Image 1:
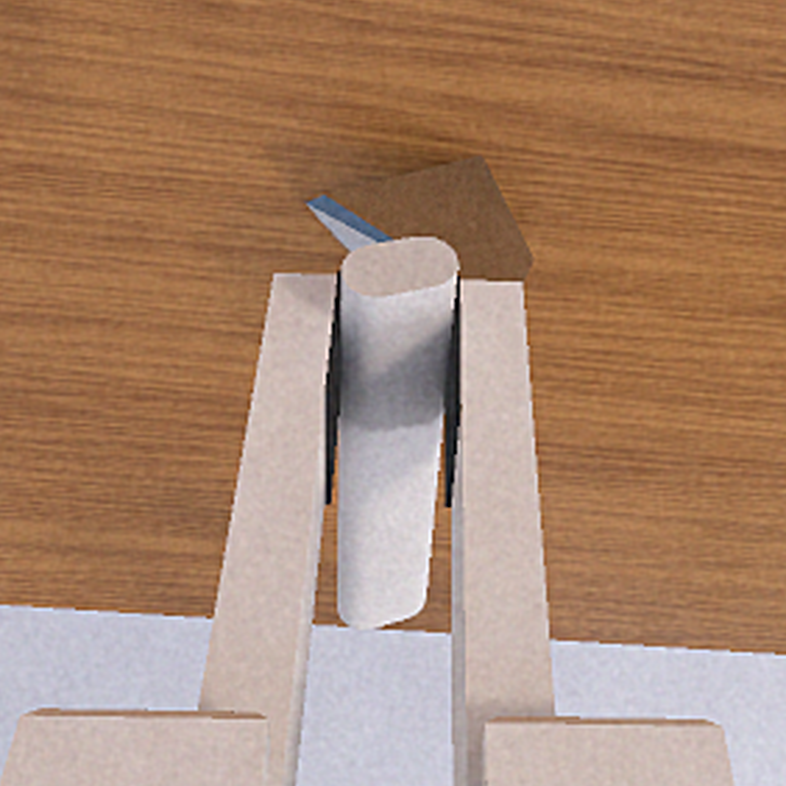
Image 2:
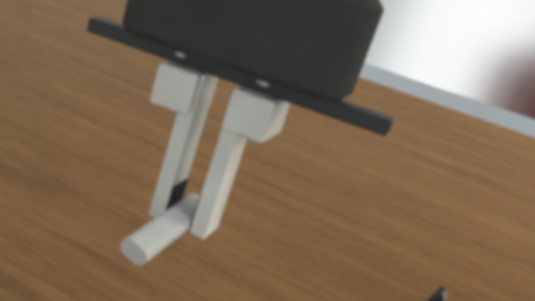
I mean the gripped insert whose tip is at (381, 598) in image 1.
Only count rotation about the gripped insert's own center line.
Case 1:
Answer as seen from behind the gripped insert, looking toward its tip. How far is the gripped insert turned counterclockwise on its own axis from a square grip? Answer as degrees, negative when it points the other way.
18

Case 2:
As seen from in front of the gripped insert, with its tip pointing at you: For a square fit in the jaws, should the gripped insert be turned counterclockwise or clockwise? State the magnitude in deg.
18° counterclockwise

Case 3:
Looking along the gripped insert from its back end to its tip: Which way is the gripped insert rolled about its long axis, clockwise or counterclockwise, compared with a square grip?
counterclockwise

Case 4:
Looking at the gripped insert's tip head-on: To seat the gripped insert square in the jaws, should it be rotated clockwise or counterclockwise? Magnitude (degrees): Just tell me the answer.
18° counterclockwise
